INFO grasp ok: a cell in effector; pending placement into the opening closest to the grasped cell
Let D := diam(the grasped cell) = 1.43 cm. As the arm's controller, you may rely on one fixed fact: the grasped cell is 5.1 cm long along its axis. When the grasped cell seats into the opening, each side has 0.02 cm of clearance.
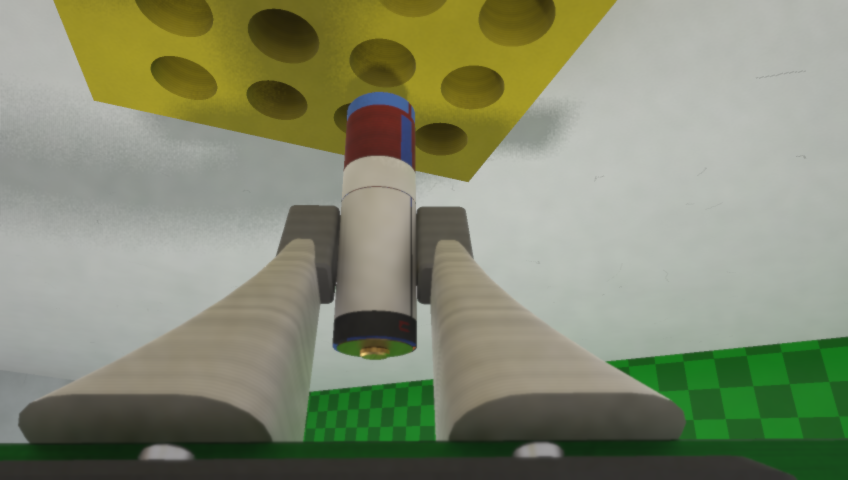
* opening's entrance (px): (382, 64)
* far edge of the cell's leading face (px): (379, 134)
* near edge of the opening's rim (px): (385, 39)
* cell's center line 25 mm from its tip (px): (378, 218)
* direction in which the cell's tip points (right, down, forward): [-0.01, -0.90, 0.44]
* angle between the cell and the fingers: 25 deg
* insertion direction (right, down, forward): [0.05, -0.91, 0.42]
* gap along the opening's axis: 12.8 mm
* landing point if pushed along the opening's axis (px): (386, 67)
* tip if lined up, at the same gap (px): (377, 110)
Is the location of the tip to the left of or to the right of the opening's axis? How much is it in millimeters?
right, 0.8 mm
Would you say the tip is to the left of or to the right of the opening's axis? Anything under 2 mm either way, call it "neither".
neither
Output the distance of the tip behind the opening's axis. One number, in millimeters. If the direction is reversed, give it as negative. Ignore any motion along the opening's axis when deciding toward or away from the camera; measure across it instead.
0.9
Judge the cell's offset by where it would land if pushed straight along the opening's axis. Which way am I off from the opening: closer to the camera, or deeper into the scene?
Deeper into the scene.
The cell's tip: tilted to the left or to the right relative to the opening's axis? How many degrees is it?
left, 3 deg
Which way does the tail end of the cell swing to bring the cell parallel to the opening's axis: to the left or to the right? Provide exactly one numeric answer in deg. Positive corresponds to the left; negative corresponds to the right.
3
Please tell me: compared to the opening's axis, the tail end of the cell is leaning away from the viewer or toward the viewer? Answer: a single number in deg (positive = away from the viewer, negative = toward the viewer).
-1
